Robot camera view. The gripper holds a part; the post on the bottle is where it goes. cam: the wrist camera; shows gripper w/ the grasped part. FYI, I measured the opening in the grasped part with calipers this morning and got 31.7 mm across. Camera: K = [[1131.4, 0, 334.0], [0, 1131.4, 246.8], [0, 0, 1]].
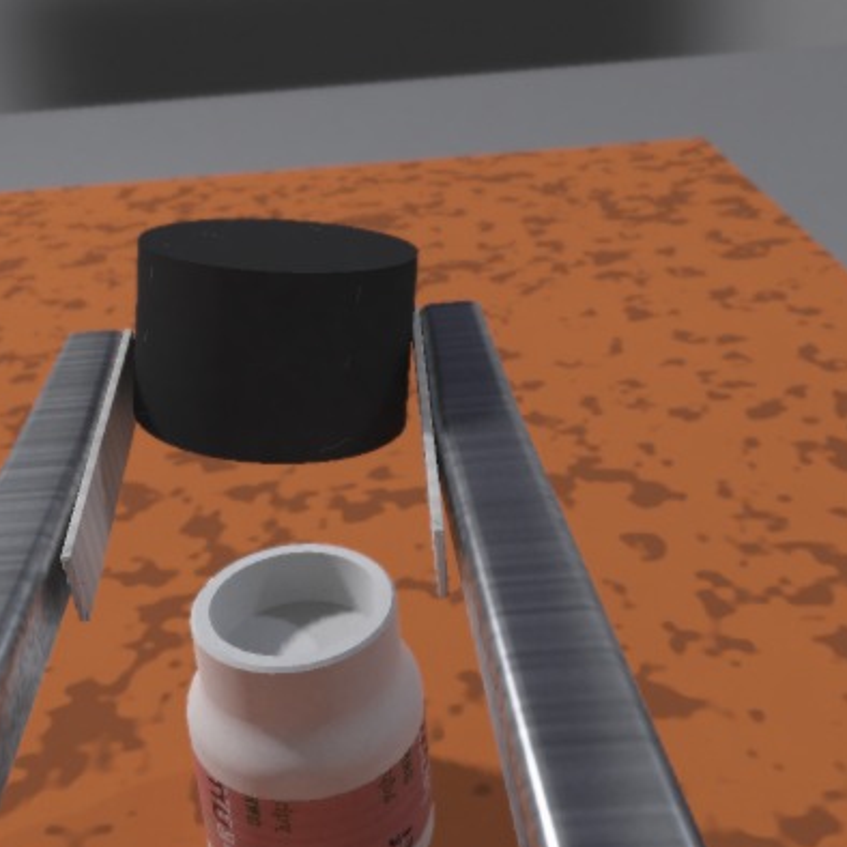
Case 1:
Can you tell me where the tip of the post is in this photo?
x=293, y=600
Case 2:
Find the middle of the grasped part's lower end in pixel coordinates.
x=271, y=413
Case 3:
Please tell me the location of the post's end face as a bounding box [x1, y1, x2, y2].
[194, 544, 391, 666]
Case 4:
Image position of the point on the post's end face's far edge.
x=286, y=545
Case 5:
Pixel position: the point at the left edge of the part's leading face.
x=134, y=410
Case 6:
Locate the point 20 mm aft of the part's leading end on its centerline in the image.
x=278, y=265
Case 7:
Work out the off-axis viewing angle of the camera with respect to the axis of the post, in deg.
55 deg
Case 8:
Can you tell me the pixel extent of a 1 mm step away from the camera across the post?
4.2
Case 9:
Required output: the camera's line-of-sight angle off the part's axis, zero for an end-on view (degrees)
71 deg
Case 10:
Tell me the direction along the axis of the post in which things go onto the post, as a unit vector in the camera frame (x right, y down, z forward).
[0.10, 0.95, 0.31]
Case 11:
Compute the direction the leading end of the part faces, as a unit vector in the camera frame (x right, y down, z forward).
[-0.06, 0.98, 0.19]
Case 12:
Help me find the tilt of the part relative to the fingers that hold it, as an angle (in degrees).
109 deg
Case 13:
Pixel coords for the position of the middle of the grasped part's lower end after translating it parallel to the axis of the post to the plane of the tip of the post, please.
x=296, y=616
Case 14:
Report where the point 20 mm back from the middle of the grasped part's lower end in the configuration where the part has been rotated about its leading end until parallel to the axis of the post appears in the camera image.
x=253, y=270
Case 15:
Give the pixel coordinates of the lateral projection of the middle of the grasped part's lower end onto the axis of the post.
x=268, y=401
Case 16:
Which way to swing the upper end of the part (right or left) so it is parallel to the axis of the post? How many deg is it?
Left, 9 deg
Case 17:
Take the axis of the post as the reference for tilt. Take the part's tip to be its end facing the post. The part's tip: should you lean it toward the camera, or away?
away
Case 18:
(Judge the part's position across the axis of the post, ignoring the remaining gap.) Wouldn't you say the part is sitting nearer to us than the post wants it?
Yes
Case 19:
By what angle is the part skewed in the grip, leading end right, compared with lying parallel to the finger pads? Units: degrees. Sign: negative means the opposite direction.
-9
